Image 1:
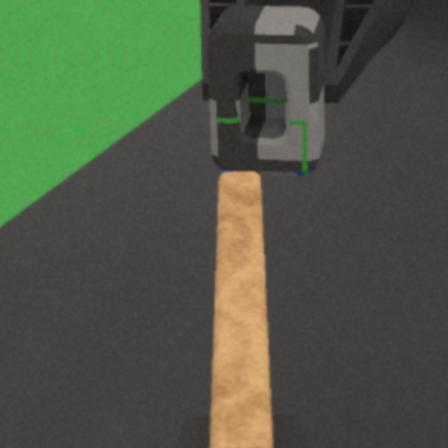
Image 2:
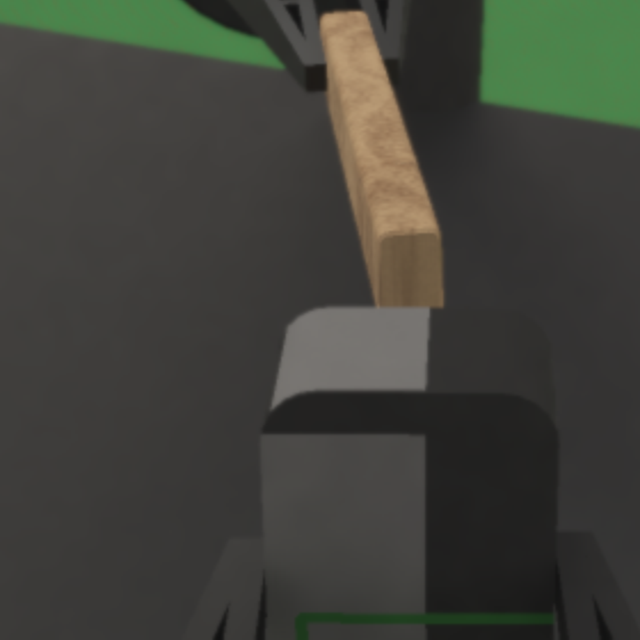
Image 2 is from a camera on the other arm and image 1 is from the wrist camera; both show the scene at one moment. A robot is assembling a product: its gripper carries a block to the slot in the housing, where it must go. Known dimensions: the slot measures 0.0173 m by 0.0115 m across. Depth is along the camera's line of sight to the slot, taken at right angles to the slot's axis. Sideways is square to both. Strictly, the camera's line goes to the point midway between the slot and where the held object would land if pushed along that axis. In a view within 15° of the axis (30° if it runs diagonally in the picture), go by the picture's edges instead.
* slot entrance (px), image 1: (261, 107)
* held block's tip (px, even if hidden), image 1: (239, 202)
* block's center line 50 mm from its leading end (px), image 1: (240, 341)
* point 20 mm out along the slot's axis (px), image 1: (248, 140)
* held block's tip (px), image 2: (410, 280)
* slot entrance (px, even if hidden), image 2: (417, 476)
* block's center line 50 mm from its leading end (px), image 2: (367, 127)
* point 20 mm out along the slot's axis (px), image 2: (423, 370)
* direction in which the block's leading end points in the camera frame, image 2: [0.18, 0.32, -0.93]
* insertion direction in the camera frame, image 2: [0.01, 0.33, -0.94]
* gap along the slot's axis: 45.6 mm
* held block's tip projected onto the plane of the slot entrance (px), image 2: (394, 499)
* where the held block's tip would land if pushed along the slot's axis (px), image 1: (271, 118)

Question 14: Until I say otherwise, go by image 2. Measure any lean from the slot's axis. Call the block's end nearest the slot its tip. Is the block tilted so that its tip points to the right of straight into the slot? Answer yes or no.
yes

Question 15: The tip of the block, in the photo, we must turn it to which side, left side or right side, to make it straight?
left

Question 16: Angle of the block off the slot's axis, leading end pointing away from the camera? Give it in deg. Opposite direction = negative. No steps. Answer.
-1

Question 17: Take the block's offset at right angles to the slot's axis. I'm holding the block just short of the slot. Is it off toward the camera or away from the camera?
It's off away from the camera.

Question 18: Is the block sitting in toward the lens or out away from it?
out

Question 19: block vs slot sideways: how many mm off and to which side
2.2 mm, left

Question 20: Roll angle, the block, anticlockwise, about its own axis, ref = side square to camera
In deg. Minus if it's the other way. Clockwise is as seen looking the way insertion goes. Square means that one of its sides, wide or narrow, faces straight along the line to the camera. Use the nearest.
12

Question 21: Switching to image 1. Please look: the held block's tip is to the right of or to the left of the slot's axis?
right

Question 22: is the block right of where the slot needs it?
yes

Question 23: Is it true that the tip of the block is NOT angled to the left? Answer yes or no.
no

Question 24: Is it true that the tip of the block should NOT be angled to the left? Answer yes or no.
yes
